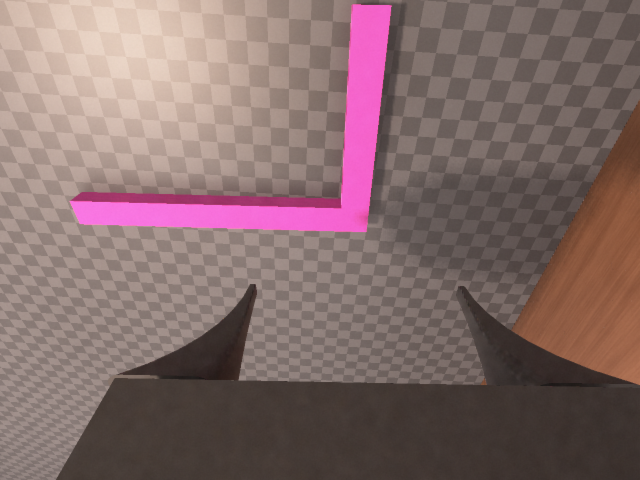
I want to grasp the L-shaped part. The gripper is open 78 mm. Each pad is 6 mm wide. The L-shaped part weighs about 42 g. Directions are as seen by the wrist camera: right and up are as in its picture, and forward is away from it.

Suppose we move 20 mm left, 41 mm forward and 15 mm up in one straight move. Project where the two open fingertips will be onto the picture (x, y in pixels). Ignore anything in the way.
(231, 247) and (384, 248)

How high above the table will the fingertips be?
37 mm

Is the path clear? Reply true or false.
true

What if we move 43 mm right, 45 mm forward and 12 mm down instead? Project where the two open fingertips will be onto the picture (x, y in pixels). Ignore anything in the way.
(354, 298) and (504, 299)

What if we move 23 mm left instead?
(197, 287) and (396, 289)

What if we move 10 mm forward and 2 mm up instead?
(260, 280) and (447, 281)

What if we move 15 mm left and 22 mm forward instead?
(233, 281) and (404, 283)
